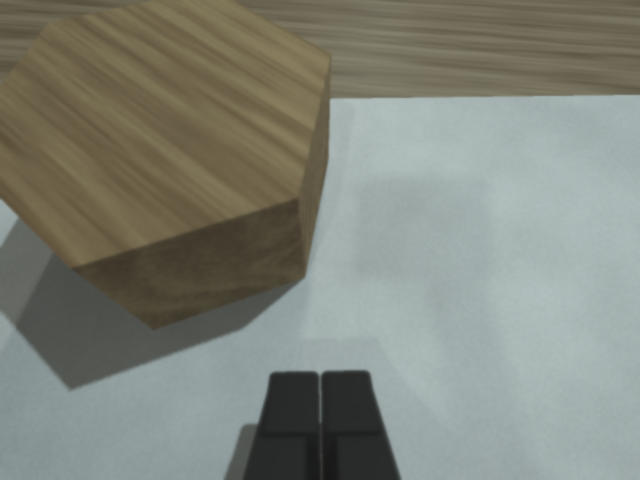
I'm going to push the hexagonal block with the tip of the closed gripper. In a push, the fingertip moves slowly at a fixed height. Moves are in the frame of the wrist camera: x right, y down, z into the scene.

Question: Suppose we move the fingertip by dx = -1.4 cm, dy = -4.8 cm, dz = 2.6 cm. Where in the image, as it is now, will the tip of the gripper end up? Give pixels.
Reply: (266, 177)

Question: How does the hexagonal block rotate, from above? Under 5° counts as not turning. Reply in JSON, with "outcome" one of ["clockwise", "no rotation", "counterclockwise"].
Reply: {"outcome": "counterclockwise"}
